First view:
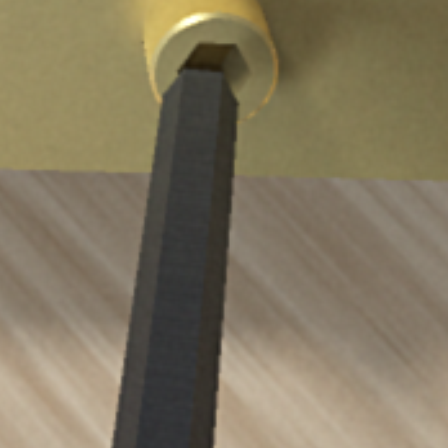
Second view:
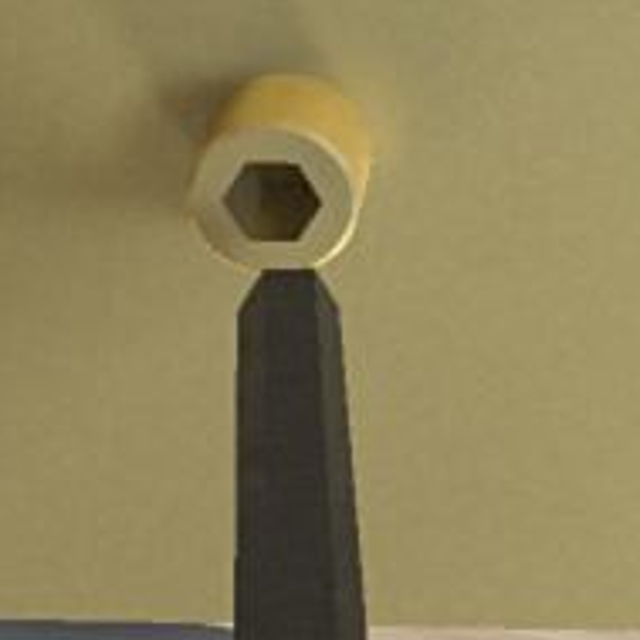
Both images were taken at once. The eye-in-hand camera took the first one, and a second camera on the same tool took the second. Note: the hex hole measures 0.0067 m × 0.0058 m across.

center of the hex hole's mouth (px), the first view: [214, 73]
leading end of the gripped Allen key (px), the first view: [200, 96]
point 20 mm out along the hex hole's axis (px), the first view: [243, 192]
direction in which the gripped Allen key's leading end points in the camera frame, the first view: [0.12, -0.37, 0.92]
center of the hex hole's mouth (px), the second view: [272, 201]
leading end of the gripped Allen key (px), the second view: [288, 306]
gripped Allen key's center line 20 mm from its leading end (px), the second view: [294, 466]
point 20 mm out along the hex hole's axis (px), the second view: [220, 365]
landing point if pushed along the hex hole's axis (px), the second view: [307, 236]
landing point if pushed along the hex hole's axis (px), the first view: [189, 47]
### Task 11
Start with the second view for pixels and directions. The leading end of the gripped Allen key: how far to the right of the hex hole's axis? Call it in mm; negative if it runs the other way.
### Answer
2.9
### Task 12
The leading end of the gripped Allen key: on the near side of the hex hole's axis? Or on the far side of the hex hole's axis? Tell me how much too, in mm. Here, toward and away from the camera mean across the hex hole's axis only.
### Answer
1.7 mm to the far side
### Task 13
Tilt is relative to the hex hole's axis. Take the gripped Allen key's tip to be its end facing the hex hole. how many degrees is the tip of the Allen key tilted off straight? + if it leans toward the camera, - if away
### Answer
-7°
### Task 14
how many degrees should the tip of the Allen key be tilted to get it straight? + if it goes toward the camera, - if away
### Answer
+7°
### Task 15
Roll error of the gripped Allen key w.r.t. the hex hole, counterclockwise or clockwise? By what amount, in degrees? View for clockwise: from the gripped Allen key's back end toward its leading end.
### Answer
0 degrees
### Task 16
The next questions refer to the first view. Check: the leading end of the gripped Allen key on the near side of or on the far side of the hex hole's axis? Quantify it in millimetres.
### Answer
3.0 mm to the near side
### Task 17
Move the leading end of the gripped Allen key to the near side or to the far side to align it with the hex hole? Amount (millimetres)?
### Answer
3.0 mm to the far side
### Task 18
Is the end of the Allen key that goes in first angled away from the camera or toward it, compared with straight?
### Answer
toward
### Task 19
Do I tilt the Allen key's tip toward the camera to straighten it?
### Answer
No.
